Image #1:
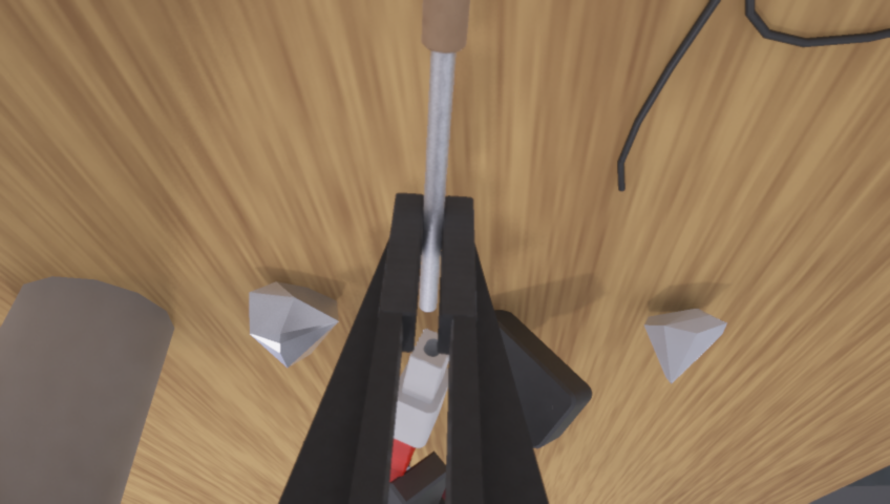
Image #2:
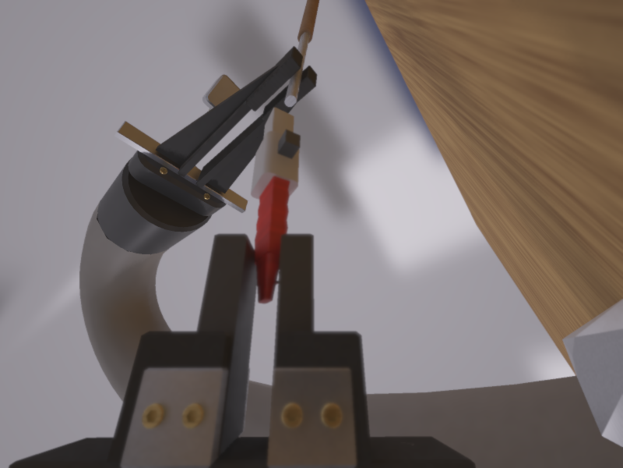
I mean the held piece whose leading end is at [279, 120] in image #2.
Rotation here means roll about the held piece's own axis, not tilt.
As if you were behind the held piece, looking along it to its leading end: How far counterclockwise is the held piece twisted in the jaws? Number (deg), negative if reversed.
-29.4
